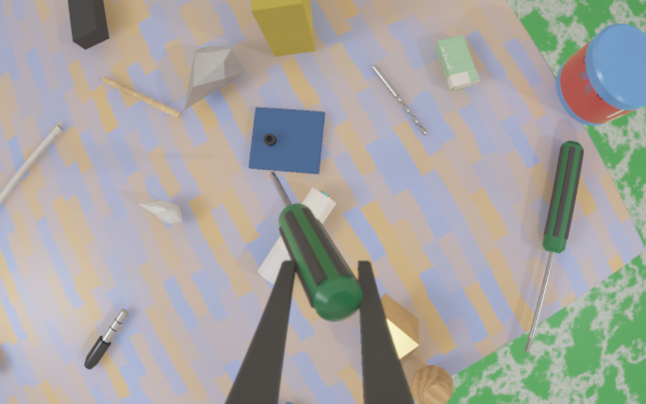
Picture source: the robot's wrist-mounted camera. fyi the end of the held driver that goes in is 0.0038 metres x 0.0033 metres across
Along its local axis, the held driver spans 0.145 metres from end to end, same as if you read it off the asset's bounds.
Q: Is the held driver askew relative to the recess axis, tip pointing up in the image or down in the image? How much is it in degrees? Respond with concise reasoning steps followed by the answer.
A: Tip at [272, 174]
50 mm back along its center line: [287, 203]
If it were straight, that would be at [253, 163]
The difference has a component of 39.3 px down in the image
At about 2.05 px/mm, that's 39.3 / 2.05 = 19.2 mm
Its rear end leans asin(19.2 / 50) = 23° that way, so its tip points up in the image
Answer: Up, 23°
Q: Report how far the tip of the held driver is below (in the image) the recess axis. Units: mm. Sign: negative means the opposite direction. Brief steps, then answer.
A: Tip at [272, 174], recess at [269, 139]
Gap along the axis ≈ 29.4 mm
Pushed straight in, it lands at [280, 179]
Its miss has a component of 40.6 px down in the image
Scale that way ≈ 1.53 px/mm
Offset = 40.6 / 1.53 = 26.5 mm
Answer: 26.5
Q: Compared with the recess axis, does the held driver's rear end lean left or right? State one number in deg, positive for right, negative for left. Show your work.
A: Tip at [272, 174]
50 mm back along its center line: [287, 203]
If it were straight, that would be at [253, 163]
The difference has a component of 31.6 px right
At about 2.01 px/mm, that's 31.6 / 2.01 = 15.7 mm
Its rear end leans asin(15.7 / 50) = 18° that way, so its tip points left
Answer: 18
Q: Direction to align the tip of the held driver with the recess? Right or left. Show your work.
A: Tip at [272, 174], recess at [269, 139]
Gap along the axis ≈ 29.4 mm
Pushed straight in, it lands at [280, 179]
Its miss has a component of 12.2 px right
Scale that way ≈ 1.51 px/mm
Offset = 12.2 / 1.51 = 8.1 mm
Answer: Left
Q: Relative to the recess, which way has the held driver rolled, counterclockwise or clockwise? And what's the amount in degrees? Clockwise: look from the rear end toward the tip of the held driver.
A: Hard to tell from this view: somewhere between 10° clockwise and 31° counterclockwise. A closer look or another angle would help.
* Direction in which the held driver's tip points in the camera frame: [-0.29, -0.33, 0.90]
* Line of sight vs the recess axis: 15°
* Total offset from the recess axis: 27.7 mm
